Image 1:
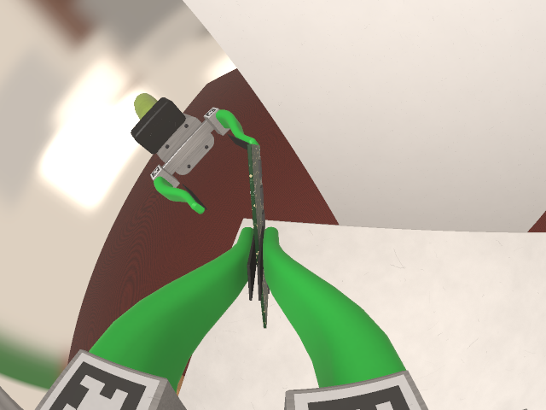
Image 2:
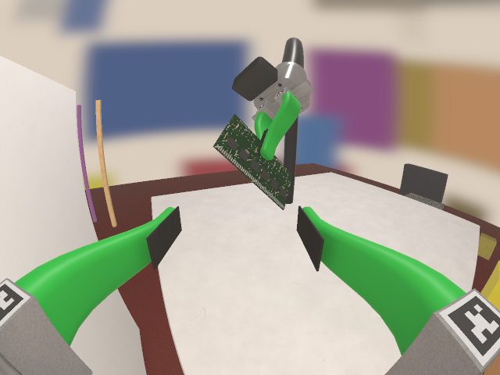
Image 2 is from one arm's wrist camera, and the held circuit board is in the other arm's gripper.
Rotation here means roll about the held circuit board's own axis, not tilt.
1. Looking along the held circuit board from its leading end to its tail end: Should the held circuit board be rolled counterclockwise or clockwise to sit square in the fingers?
counterclockwise
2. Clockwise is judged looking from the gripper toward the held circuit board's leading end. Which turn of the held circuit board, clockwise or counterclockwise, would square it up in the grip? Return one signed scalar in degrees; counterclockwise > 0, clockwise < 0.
-2.8
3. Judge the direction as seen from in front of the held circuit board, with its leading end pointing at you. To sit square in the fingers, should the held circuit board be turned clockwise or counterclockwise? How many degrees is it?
counterclockwise, 2.8°
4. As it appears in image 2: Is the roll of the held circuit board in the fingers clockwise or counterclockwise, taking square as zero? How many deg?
clockwise, 2.8°
